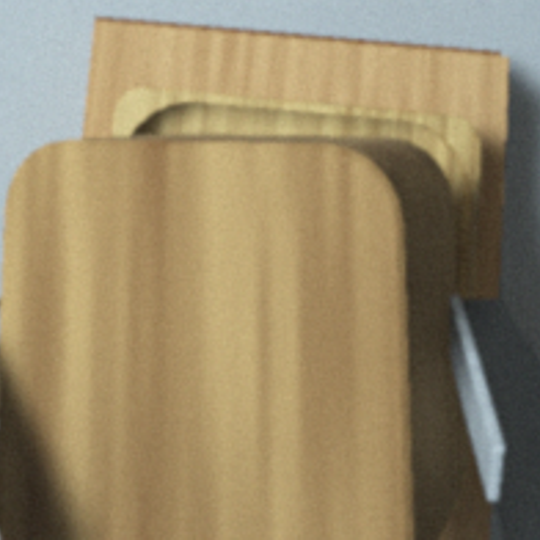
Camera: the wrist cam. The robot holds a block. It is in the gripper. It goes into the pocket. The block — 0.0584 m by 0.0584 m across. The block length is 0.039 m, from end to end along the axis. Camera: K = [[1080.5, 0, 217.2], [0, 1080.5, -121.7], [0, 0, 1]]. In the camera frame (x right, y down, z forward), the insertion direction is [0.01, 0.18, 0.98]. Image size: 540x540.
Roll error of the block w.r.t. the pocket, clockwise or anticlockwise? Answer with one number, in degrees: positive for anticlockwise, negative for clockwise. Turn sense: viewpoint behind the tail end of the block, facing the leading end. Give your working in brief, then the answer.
Across its leading end, its midline runs from (277, 139) to (280, 508)
Matched to the pocket, that would run from (292, 140) to (265, 505)
So it's rolled about 5° anticlockwise
So: 5
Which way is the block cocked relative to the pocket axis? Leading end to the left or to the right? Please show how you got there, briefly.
Leading end at (279, 317)
30 mm back along its center line: (211, 356)
If it were straight, that would be at (289, 366)
The difference has a component of 77.6 px to the left
At about 7.26 px/mm, that's 77.6 / 7.26 = 10.7 mm
Its tail end leans asin(10.7 / 30) = 21° that way, so its leading end points to the right
So: Right
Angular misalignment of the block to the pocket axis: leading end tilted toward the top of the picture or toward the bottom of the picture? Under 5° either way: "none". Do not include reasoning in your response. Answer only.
none
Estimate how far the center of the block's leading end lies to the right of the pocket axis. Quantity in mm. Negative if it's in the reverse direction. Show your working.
Leading end at (279, 317), pocket at (285, 294)
Gap along the axis ≈ 20.0 mm
Pushed straight in, it lands at (274, 293)
Its miss has a component of 11.5 px to the left
Scale that way ≈ 5.49 px/mm
Offset = 11.5 / 5.49 = 2.1 mm
So: -2.1
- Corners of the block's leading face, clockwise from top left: (126, 137), (446, 142), (461, 534), (119, 484)
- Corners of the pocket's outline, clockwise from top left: (124, 95), (474, 126), (457, 507), (87, 470)
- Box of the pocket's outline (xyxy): [87, 95, 474, 507]
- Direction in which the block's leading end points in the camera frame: [0.37, 0.19, 0.91]
